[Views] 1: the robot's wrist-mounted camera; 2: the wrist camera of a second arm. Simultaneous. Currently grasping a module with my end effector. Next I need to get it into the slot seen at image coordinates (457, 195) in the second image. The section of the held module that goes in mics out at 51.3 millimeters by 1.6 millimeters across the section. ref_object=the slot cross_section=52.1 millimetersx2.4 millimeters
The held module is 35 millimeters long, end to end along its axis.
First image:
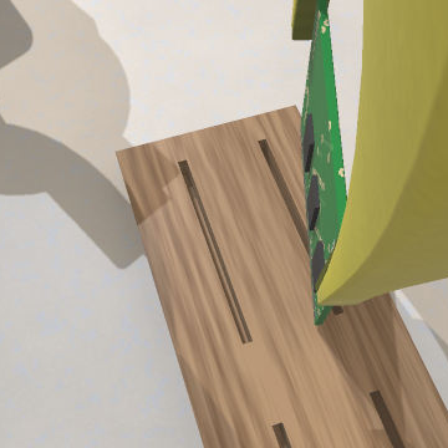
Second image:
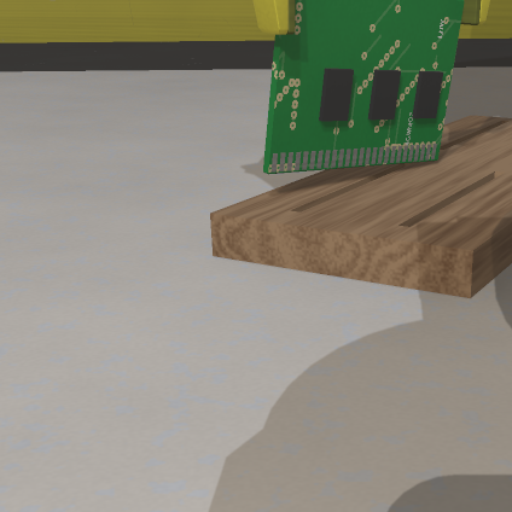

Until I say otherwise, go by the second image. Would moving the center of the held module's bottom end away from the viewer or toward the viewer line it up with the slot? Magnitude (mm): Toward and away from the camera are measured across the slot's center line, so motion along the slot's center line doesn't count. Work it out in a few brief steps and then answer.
The second image: lower end at [358, 166], slot at [457, 195]
The first image: lower end at [310, 221], slot at [212, 244]
Let g be the gap along the axis, d the offset away from the second image's camera, and s the offset to the right in the second image
s ≈ -20.5 mm
In the second image it looks 5.5 mm out along the axis: 0.97 g + 0.23 d + 0.01 s = 5.5
In the first image it looks 5.0 mm out along the axis: 0.49 g - 0.66 d - 0.57 s = 5.0
Solving: g = 3.0 mm, d = 12.3 mm
Final answer: toward, 12.3 mm
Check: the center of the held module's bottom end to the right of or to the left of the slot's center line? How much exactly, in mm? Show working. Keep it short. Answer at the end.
Lower end at [358, 166], slot at [457, 195]
Gap along the axis ≈ 3.1 mm
Pushed straight in, it lands at [358, 180]
Its miss has a component of 99.5 px to the left
Scale that way ≈ 4.85 px/mm
Offset = 99.5 / 4.85 = 20.5 mm
Final answer: left, 20.5 mm
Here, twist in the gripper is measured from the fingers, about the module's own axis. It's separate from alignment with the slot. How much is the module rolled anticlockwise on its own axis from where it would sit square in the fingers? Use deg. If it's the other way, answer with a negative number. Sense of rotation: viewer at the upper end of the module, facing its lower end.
0
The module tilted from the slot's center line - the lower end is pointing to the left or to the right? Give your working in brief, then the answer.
Lower end at [358, 166]
30 mm back along its center line: [378, 15]
If it were straight, that would be at [358, 13]
The difference has a component of 19.8 px to the right
At about 5.05 px/mm, that's 19.8 / 5.05 = 3.9 mm
Its upper end leans asin(3.9 / 30) = 7° that way, so its lower end points to the left
Final answer: left
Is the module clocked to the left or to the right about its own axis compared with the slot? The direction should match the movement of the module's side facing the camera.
left
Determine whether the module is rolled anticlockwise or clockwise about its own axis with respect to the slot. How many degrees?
clockwise, 17°
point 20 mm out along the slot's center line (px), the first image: [211, 194]
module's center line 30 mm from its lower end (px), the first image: [329, 139]
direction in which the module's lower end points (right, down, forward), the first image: [0.10, 0.25, 0.96]
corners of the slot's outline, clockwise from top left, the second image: [397, 225], [494, 171], [505, 172], [410, 227]
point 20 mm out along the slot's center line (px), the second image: [462, 91]
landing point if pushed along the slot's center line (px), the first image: [307, 228]
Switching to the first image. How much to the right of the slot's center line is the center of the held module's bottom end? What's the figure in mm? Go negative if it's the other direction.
22.1
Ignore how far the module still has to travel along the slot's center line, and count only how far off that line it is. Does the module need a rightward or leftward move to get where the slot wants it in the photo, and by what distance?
Leftward, 22.1 mm
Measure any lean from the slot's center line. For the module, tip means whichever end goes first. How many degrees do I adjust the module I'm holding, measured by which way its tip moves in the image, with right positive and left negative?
-5°
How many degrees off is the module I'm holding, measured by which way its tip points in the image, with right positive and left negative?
5°
